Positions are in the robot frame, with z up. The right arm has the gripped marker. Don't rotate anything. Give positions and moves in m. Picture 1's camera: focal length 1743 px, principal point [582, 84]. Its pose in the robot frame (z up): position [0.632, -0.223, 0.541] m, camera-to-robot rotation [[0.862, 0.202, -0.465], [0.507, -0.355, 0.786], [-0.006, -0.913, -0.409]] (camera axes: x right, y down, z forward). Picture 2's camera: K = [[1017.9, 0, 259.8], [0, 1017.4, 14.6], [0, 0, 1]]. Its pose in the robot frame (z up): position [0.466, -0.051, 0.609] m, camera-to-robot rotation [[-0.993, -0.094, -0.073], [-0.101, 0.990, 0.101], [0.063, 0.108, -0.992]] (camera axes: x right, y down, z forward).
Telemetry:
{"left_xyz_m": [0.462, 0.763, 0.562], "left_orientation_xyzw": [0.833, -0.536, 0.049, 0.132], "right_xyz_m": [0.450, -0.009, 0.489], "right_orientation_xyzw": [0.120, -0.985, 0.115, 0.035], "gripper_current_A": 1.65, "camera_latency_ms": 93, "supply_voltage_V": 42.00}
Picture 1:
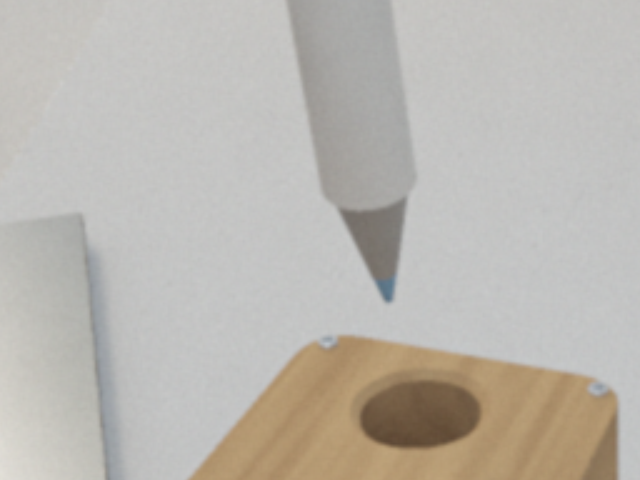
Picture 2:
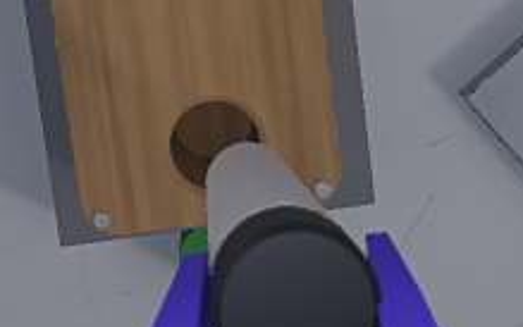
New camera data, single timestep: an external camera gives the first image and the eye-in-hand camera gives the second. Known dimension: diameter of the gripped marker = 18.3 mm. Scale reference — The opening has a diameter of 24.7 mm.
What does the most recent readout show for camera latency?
93 ms
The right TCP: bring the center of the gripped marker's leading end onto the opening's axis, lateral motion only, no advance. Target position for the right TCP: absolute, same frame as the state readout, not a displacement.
[0.456, -0.009, 0.489]
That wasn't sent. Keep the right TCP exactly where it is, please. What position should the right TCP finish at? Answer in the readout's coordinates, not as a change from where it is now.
[0.450, -0.009, 0.489]
